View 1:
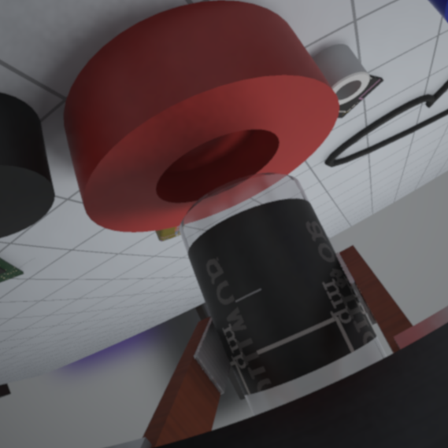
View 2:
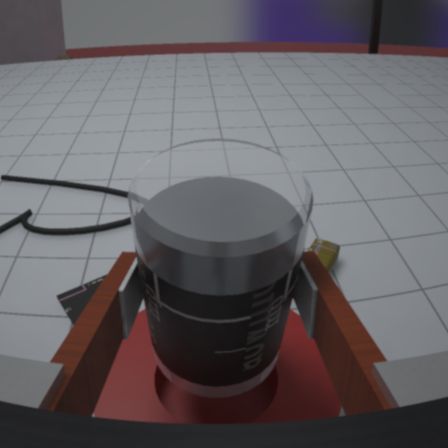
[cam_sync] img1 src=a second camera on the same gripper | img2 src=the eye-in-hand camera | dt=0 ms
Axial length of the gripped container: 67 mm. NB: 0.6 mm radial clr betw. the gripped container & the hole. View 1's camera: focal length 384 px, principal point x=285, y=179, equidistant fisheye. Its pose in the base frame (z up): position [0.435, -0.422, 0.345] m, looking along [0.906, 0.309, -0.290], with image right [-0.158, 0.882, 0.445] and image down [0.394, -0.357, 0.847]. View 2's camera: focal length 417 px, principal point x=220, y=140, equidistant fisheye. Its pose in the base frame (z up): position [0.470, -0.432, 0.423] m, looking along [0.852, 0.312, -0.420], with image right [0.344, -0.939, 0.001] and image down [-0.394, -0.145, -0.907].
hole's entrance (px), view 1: x=219, y=169
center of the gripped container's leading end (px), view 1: x=239, y=205
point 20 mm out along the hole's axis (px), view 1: x=245, y=226
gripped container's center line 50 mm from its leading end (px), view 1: x=305, y=354
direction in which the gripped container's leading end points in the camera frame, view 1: [-0.41, -0.83, 0.39]
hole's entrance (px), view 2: x=216, y=376
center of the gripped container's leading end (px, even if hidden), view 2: x=216, y=344
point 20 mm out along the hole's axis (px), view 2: x=215, y=342
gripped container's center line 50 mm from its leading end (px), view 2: x=219, y=238
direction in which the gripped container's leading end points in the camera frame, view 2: [-0.02, 0.86, 0.52]
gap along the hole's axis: 12 mm
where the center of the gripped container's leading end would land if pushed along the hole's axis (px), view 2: x=216, y=364
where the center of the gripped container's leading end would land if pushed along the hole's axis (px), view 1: x=224, y=174

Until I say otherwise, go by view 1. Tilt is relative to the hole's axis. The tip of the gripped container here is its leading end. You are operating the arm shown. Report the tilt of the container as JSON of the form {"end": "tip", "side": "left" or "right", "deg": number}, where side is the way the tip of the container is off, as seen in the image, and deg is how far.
{"end": "tip", "side": "right", "deg": 2.4}

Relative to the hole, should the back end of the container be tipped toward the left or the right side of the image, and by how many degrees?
Toward the right side, 2.4 degrees

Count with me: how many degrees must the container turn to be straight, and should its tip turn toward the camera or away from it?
5.8 degrees, toward the camera.

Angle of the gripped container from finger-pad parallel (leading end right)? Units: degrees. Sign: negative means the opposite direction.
1.3

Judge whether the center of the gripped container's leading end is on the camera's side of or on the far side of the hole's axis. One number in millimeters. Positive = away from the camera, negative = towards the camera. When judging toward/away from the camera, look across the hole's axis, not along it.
5

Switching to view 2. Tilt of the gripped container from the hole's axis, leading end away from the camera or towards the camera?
away
